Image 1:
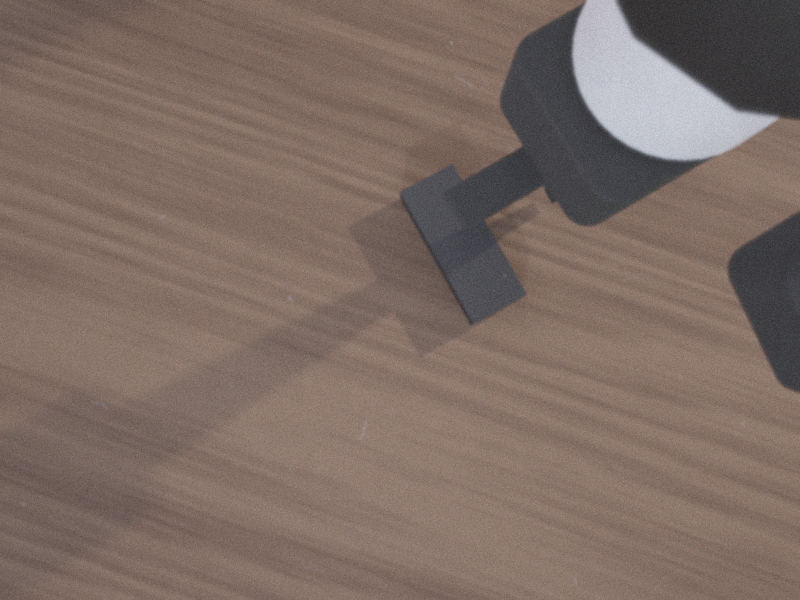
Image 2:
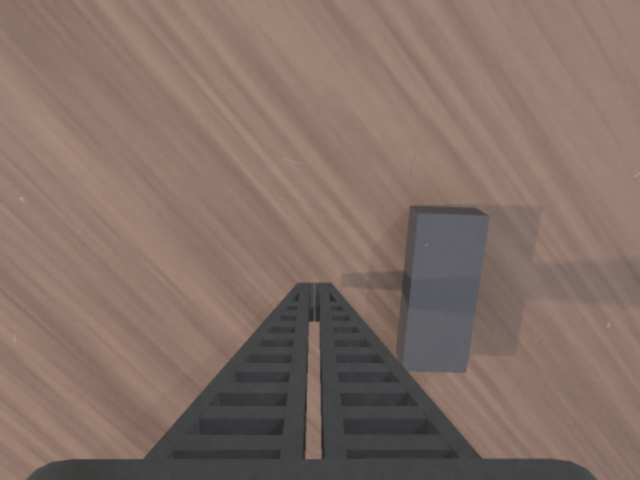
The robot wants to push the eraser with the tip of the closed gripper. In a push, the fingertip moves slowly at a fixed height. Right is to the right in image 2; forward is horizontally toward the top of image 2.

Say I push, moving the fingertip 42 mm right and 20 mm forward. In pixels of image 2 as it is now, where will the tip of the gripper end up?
(433, 236)

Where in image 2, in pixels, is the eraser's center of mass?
(438, 290)

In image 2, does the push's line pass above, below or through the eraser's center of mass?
Above it

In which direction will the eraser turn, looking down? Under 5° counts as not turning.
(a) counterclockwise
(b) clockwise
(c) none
b
